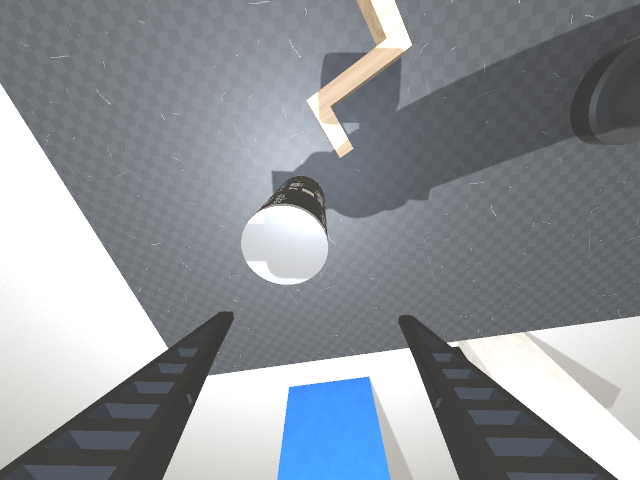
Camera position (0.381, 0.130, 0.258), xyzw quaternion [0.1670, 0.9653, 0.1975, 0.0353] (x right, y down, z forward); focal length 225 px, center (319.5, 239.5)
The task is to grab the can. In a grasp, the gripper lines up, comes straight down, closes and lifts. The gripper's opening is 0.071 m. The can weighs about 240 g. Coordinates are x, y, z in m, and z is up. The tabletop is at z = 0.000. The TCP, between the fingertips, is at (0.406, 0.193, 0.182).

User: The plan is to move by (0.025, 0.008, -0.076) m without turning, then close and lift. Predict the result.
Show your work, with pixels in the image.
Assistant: Open fingertips: (245, 262) and (337, 264)
Their height above the table: 0.106 m
Way in: clear.
The fingers overlap it by 0.028 m from their tips.
They meet a corner or a slope.
That's too steep for friction to hold.
Answer: It slips out as the fingers close.
